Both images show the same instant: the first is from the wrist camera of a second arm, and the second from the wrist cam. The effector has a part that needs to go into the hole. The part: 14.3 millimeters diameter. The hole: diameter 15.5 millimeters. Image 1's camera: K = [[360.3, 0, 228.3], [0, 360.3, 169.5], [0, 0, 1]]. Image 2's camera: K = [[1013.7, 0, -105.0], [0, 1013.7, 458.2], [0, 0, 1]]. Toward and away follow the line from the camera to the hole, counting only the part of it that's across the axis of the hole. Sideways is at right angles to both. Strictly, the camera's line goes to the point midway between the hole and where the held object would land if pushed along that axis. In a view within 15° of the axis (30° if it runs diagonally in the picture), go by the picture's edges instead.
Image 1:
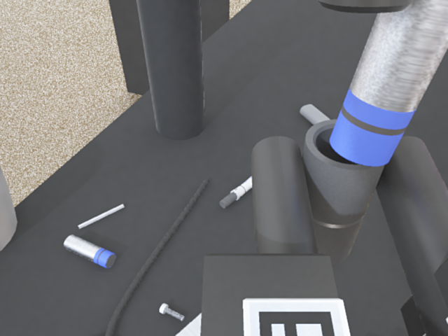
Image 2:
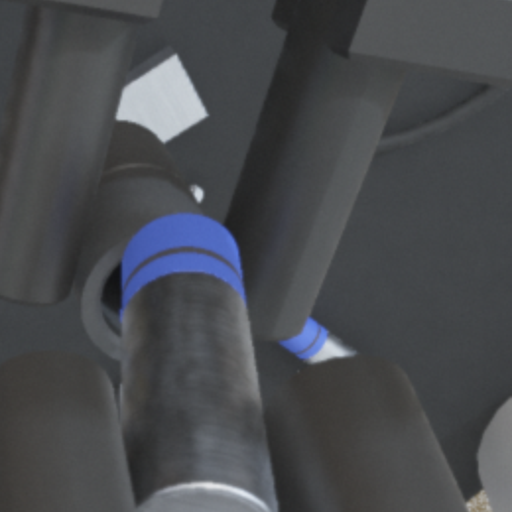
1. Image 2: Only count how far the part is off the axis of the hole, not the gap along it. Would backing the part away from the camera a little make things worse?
No
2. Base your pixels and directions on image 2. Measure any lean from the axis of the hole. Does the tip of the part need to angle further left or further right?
Further left
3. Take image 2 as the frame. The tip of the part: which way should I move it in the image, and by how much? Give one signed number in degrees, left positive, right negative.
11°
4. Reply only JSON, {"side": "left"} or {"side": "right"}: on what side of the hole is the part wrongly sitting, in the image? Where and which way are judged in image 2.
{"side": "right"}
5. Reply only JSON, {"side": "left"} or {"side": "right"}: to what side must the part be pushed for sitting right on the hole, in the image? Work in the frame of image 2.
{"side": "left"}
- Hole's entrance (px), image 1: (346, 142)
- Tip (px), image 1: (358, 149)
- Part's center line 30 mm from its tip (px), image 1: (417, 17)
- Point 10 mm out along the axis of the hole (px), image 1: (355, 109)
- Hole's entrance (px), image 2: (159, 299)
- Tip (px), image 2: (179, 263)
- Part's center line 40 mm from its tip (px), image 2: (193, 471)
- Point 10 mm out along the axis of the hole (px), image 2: (175, 337)
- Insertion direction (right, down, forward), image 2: [0.00, -0.60, 0.80]
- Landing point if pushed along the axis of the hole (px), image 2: (173, 250)
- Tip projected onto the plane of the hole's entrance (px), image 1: (355, 160)
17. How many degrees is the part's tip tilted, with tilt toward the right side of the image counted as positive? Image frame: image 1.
-6°
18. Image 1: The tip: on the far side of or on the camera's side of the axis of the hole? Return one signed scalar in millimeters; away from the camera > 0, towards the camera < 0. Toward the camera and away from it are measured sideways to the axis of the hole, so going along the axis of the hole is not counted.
-6.3
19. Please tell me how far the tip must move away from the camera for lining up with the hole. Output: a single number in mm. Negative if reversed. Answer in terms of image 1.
6.3
